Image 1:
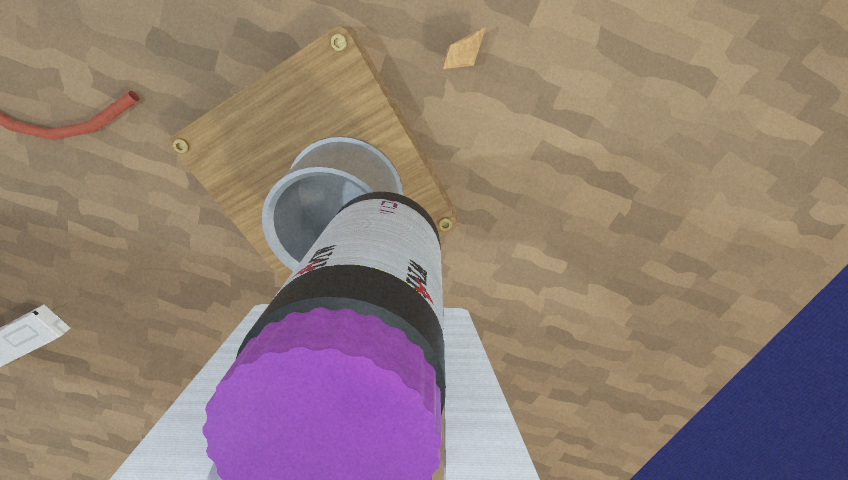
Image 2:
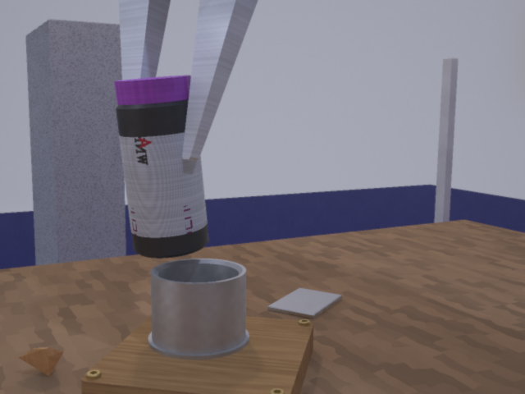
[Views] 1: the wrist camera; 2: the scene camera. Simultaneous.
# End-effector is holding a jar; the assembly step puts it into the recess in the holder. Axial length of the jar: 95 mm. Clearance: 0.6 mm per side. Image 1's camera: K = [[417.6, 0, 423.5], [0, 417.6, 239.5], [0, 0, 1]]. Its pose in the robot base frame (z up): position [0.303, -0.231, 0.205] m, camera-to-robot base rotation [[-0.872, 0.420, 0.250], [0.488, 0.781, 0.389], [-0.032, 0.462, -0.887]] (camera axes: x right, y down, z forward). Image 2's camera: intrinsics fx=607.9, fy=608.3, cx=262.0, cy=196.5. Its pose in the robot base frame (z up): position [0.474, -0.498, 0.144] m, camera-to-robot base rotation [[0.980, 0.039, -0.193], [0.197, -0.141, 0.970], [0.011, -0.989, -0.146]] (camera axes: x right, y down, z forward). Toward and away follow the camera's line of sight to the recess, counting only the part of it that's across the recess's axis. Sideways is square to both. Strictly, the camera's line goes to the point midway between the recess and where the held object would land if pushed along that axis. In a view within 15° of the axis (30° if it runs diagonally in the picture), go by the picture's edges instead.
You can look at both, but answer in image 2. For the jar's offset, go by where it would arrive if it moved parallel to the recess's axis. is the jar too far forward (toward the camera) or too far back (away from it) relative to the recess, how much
too far back, 19.2 mm

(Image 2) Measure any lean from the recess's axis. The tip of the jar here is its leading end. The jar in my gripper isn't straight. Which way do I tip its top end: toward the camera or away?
Away from the camera.

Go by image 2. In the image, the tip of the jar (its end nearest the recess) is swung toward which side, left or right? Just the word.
right

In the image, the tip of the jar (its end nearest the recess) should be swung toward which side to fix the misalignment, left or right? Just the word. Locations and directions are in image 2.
left
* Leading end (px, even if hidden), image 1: [384, 244]
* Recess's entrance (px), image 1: [326, 229]
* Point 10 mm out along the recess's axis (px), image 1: [320, 240]
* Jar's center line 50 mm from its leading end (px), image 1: [363, 311]
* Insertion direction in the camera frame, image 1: [0.03, -0.46, 0.89]
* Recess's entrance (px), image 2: [198, 270]
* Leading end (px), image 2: [171, 247]
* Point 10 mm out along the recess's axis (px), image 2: [198, 252]
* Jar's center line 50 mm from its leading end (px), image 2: [162, 160]
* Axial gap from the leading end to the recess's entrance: 8.7 mm
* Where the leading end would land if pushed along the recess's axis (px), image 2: [172, 261]
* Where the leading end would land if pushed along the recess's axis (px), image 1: [387, 234]
